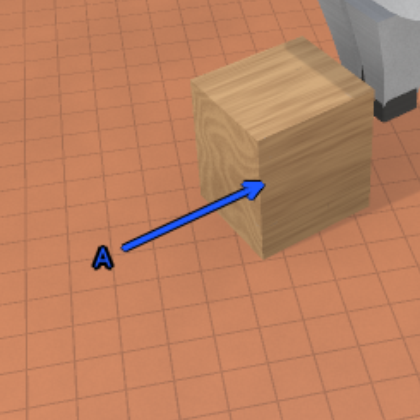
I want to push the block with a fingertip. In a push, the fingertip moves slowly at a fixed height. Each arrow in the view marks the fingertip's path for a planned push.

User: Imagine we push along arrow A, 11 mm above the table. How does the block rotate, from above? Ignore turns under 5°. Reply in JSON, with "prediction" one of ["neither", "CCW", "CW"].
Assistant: {"prediction": "neither"}
